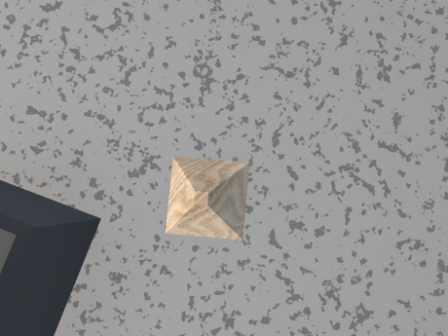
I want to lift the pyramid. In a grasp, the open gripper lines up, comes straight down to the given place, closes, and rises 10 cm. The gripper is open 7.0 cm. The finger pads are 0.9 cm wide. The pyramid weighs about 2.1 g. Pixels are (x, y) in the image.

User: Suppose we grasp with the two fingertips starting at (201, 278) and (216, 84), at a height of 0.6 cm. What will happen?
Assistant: It slips out of the fingers as they lift.
